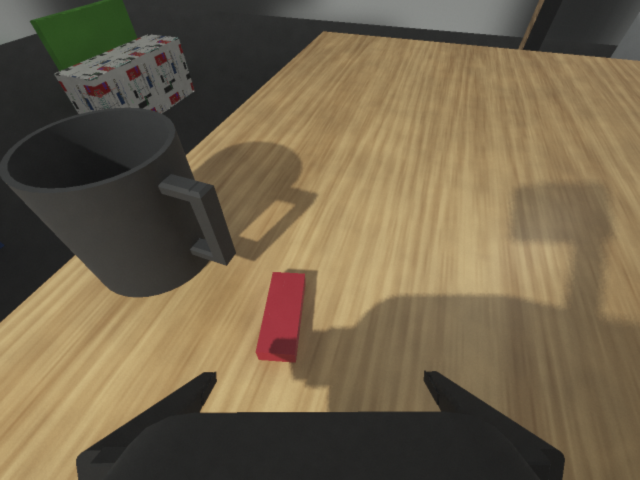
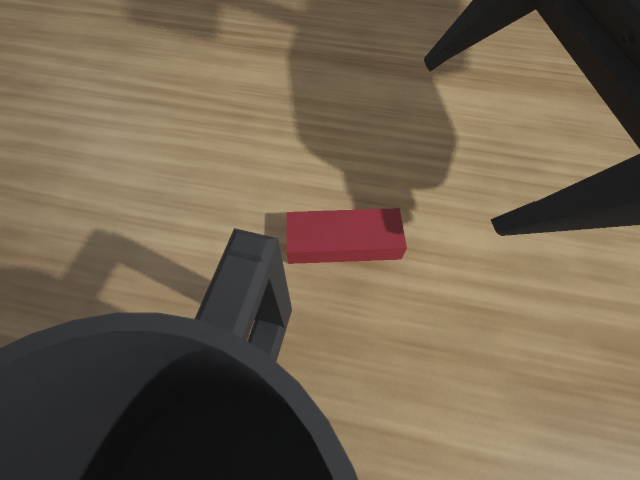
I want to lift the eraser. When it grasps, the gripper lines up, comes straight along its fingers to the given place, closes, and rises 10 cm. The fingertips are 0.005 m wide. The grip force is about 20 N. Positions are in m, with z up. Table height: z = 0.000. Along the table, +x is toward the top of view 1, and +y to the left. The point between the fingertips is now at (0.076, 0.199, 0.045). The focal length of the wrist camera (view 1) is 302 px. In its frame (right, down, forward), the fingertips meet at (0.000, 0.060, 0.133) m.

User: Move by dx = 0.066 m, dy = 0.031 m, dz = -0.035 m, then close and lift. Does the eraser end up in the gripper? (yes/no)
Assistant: yes

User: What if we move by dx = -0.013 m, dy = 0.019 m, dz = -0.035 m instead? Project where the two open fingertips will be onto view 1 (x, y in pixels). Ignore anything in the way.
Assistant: (191, 426) and (374, 425)

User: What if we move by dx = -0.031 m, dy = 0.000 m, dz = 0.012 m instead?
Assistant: (187, 459) and (453, 458)
